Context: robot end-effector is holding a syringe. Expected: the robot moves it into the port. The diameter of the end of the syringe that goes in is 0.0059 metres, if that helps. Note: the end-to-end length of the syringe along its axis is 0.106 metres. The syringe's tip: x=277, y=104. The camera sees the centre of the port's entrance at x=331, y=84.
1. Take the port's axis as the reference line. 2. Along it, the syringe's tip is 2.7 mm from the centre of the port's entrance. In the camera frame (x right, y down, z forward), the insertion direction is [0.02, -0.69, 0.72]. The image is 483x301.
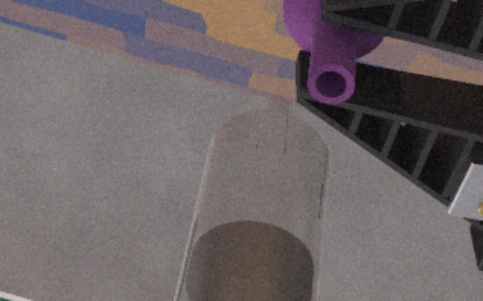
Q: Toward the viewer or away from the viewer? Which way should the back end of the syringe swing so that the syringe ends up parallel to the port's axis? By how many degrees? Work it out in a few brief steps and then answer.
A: Tip at x=277, y=104
50 mm back along its center line: x=251, y=276
If it were straight, that would be at x=251, y=276
The difference has a component of 0.0 px away from the viewer
At about 4.07 px/mm, that's 0.0 / 4.07 = 0.0 mm
Its back end leans asin(0.0 / 50) = 0° that way
Answer: 0°

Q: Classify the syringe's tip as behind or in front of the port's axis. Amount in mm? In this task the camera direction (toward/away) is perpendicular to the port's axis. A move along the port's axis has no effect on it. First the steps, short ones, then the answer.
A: Tip at x=277, y=104, port at x=331, y=84
Gap along the axis ≈ 2.7 mm
Pushed straight in, it lands at x=278, y=97
Its miss has a component of 19.4 px away from the viewer
Scale that way ≈ 3.97 px/mm
Offset = 19.4 / 3.97 = 4.9 mm
Answer: 4.9 mm behind

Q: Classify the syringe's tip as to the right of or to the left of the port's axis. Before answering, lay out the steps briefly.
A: Tip at x=277, y=104, port at x=331, y=84
Gap along the axis ≈ 2.7 mm
Pushed straight in, it lands at x=278, y=97
Its miss has a component of 50.2 px to the left
Scale that way ≈ 4.82 px/mm
Offset = 50.2 / 4.82 = 10.4 mm
Answer: left
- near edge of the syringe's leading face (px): x=278, y=95
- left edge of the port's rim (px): x=315, y=82
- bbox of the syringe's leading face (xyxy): [266, 95, 289, 113]
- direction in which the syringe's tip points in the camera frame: [0.02, -0.69, 0.72]
